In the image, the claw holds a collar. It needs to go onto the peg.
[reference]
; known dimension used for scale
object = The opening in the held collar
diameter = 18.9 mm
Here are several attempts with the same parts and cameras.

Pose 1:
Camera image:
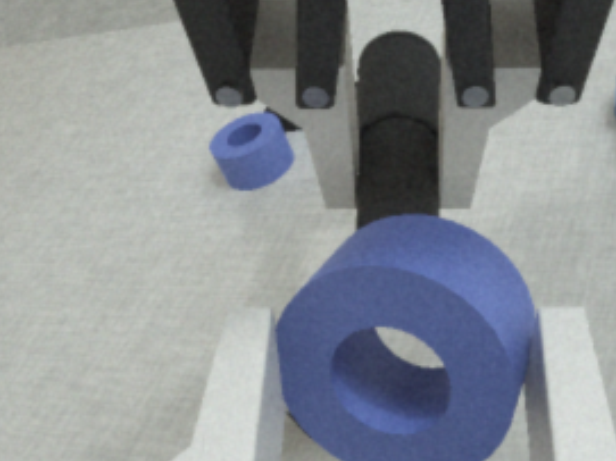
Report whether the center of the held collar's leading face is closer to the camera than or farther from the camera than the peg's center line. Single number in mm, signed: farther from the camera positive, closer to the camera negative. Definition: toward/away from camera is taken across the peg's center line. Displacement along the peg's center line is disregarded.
-11.8

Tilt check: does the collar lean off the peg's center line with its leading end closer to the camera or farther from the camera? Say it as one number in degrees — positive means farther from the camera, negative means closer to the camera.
23.2

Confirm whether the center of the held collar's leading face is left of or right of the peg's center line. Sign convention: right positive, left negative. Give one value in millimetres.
5.0
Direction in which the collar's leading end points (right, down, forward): [0.28, -0.51, 0.81]
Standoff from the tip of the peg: 32.3 mm

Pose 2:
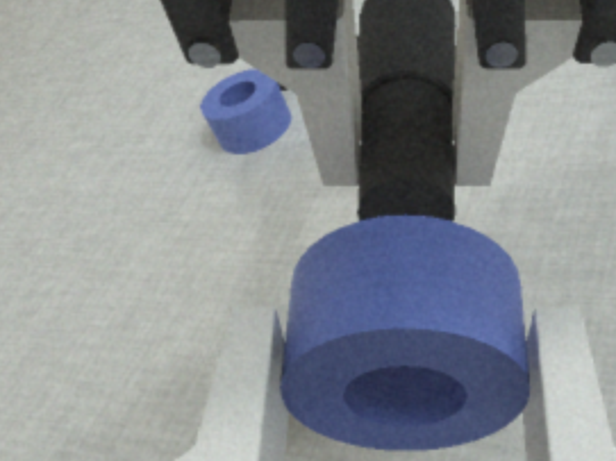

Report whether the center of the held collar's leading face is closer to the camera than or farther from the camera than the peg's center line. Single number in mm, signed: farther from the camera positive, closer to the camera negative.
0.0

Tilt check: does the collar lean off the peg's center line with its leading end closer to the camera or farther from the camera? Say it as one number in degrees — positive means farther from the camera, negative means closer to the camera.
0.0

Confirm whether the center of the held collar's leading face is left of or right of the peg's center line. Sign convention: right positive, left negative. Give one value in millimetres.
0.0
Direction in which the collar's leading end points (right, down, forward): [0.01, -0.85, 0.52]
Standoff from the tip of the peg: 17.6 mm

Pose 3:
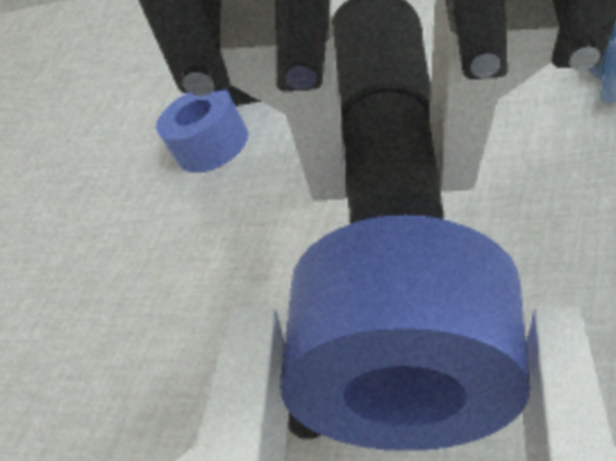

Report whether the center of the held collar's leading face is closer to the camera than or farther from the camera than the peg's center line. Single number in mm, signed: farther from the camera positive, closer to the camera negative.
-3.9
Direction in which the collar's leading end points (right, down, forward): [0.01, -0.85, 0.52]
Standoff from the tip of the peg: 19.2 mm
